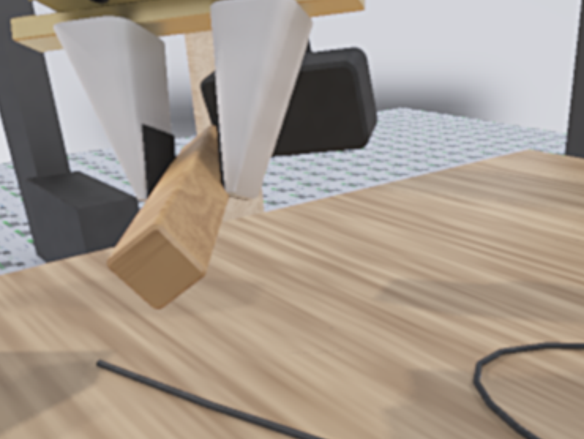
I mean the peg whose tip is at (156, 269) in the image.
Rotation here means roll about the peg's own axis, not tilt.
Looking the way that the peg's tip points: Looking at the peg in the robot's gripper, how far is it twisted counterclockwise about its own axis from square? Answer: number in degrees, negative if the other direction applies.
-28
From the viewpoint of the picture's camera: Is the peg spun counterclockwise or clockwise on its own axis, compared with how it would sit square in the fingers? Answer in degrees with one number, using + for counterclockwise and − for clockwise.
28
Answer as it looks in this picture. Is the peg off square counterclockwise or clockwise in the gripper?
Counterclockwise
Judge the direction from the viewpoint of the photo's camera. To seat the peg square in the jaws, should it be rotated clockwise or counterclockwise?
Clockwise
